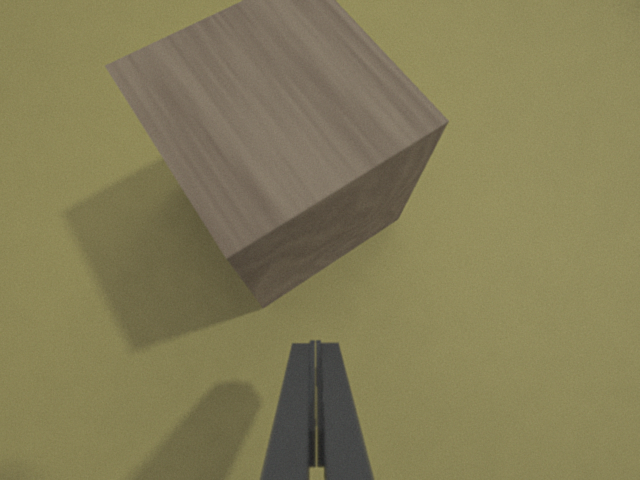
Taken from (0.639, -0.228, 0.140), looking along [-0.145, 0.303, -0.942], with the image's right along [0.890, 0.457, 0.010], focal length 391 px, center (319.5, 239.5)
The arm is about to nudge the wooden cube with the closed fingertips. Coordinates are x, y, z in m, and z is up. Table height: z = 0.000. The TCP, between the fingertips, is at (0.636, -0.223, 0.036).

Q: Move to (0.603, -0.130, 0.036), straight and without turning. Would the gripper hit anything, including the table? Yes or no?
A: Yes

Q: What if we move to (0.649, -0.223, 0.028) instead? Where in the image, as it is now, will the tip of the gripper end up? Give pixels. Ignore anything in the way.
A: (356, 378)

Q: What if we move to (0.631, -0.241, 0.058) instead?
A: (249, 424)
